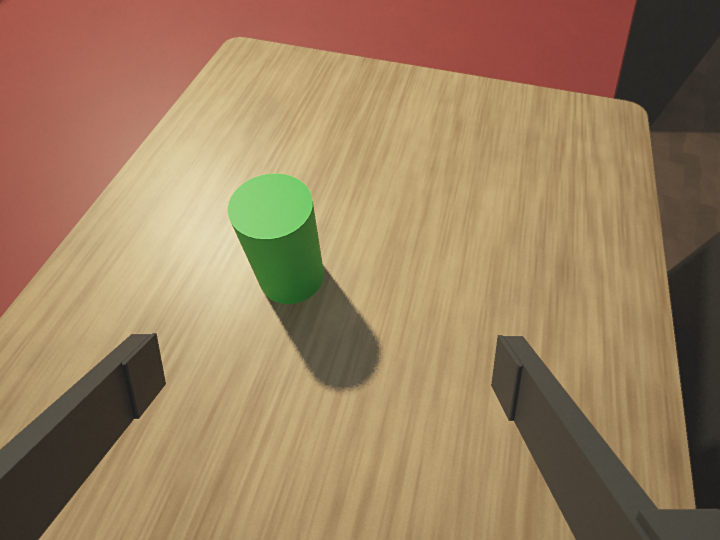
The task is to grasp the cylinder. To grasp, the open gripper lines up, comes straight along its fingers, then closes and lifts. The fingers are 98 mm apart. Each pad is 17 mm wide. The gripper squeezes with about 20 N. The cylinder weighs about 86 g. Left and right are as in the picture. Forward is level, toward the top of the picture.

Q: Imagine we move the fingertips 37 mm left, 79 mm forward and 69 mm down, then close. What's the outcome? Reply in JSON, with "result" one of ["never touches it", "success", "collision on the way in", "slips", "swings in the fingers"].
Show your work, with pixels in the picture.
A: Open fingertips: (184, 257) and (364, 258)
Their height above the table: 39 mm
Way in: clear.
The fingers overlap it by 19 mm from their tips.
Width at the pads: 38 mm
Once gripped, the pads press on it about 20° from head-on.
Weight: about 86 g
Center of mass: (282, 244)
The pads can hold that.
Answer: {"result": "success"}
